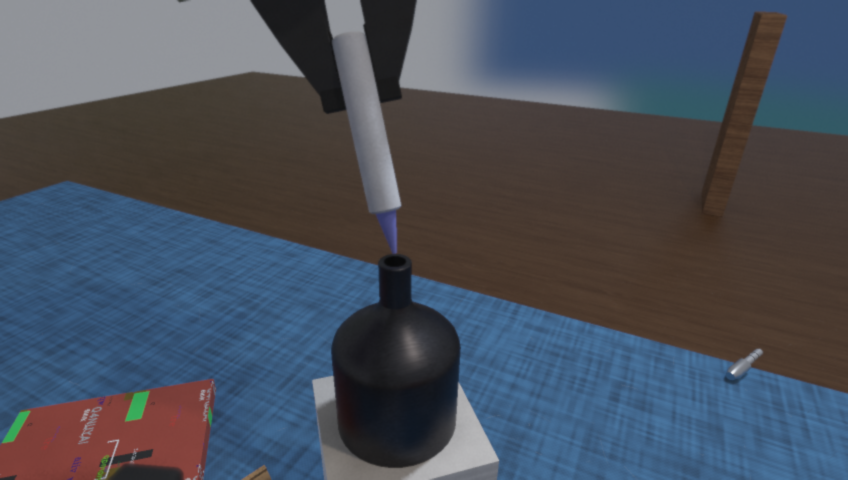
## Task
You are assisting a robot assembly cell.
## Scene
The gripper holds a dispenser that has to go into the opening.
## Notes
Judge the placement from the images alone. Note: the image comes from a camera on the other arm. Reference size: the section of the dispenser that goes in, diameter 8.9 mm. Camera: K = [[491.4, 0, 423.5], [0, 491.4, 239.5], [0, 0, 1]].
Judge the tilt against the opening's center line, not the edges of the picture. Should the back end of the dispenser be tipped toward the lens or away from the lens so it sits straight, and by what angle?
Toward the lens, 18.2°

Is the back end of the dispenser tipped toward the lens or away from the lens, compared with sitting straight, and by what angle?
Away from the lens, 18.2°

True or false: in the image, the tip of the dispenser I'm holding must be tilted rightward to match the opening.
False

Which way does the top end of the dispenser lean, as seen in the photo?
Left

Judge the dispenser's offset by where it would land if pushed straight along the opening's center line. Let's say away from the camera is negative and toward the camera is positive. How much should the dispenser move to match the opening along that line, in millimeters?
+5 mm

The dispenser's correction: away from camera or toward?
Toward the camera.

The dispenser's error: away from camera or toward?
Away from the camera.
